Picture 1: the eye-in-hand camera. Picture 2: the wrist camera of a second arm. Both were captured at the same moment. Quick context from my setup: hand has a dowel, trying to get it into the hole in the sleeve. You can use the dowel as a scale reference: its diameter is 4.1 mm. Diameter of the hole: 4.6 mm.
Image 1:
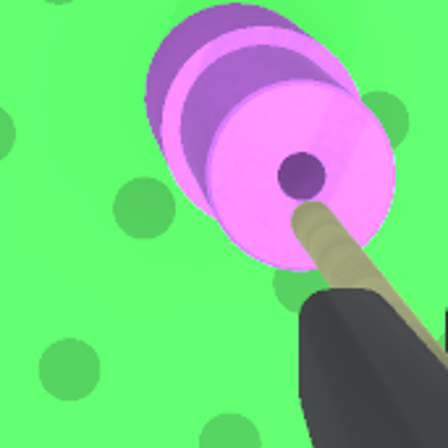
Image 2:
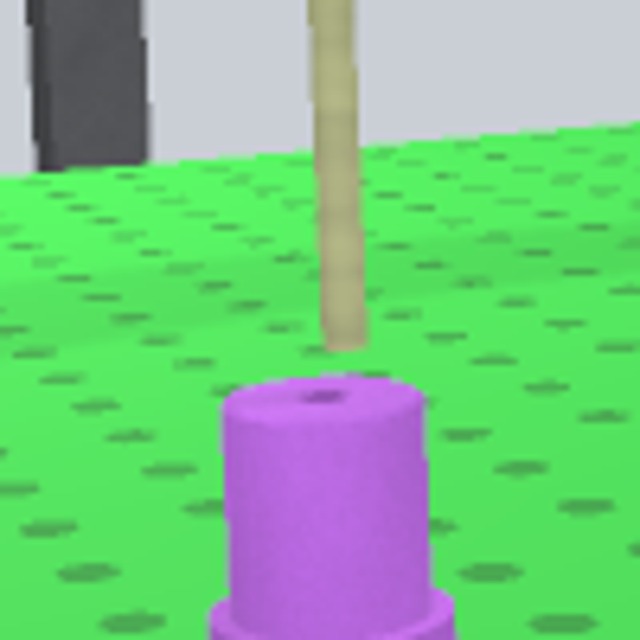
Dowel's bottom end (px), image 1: x=312, y=222
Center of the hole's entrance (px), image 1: x=301, y=176
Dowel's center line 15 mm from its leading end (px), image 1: x=352, y=275
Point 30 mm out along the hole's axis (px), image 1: x=386, y=282
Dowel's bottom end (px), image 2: x=345, y=346
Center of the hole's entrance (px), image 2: x=322, y=397
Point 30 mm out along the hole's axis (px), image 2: x=308, y=61
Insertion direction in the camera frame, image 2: [0.04, 0.99, 0.13]
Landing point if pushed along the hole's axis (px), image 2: x=346, y=390
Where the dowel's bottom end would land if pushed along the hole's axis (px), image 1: x=303, y=209

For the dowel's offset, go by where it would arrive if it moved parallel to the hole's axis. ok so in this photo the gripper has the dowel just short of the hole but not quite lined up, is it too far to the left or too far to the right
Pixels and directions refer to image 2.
too far to the right

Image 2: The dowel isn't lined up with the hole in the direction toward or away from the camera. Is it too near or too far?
Too far

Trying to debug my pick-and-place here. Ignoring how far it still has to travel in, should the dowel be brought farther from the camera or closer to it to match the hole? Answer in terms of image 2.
Closer

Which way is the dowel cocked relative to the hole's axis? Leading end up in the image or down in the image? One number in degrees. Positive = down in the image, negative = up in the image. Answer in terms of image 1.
0
